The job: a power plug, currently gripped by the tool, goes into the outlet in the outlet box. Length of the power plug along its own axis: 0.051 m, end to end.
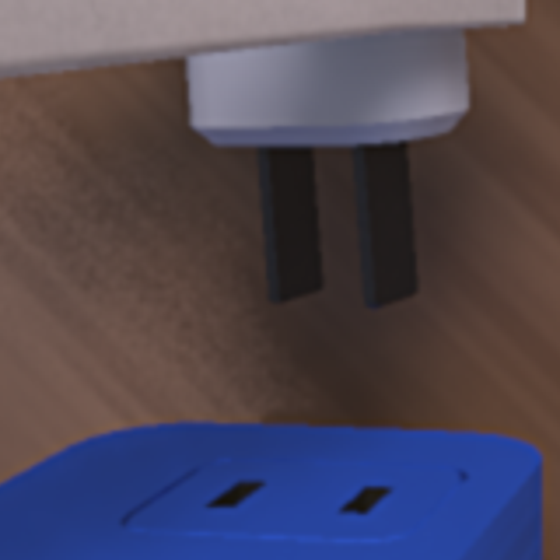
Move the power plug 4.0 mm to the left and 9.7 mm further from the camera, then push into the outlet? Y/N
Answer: No. That move goes the wrong way. Swing the power plug's tail end 4° to the right, pivoting on its tip. Roll it 22° anticlockwise, as seen from its tail end. Shift the power plug 4.0 mm to the left and 9.7 mm nearer to the camera. Then push it straight in.

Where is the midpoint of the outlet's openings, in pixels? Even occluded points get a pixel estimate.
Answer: [301, 497]

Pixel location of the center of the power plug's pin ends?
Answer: [343, 299]

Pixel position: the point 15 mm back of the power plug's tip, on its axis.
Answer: [332, 150]

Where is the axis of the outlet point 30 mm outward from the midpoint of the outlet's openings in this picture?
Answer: [301, 177]

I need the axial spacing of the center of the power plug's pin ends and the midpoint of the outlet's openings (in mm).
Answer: 16.4

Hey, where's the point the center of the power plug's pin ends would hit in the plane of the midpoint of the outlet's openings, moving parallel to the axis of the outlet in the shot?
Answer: [343, 463]
